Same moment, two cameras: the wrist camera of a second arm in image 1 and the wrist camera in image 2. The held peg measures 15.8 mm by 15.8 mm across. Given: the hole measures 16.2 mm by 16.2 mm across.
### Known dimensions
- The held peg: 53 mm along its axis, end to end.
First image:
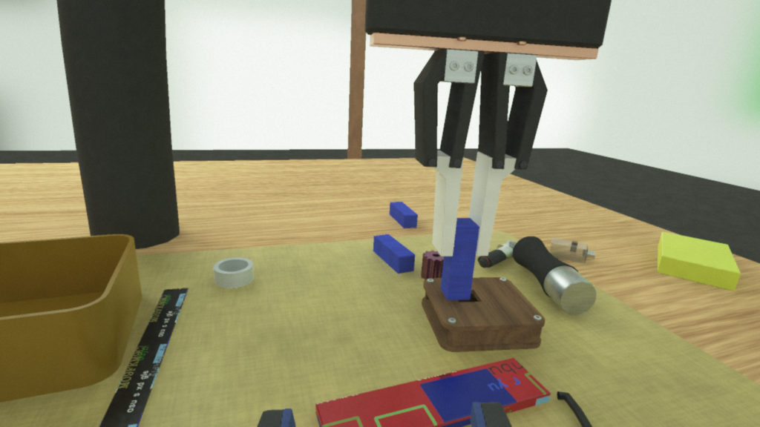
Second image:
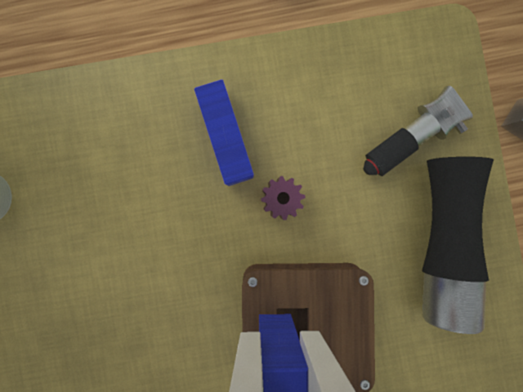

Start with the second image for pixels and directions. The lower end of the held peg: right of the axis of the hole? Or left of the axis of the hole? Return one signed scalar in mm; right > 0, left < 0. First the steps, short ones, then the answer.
Tip at [274, 329], hole at [292, 324]
Gap along the axis ≈ 2.1 mm
Pushed straight in, it lands at [274, 328]
Its miss has a component of 18.8 px left
Scale that way ≈ 1.98 px/mm
Offset = 18.8 / 1.98 = 9.5 mm
Answer: -9.5
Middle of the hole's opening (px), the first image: [466, 295]
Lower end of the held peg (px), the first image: [454, 294]
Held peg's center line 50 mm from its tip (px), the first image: [463, 226]
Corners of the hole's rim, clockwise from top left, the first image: [451, 290], [473, 290], [482, 301], [459, 302]
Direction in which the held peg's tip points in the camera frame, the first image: [-0.05, 0.95, 0.31]
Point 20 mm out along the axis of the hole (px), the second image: [298, 341]
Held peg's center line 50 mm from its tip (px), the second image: [284, 388]
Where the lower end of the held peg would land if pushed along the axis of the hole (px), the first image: [454, 297]
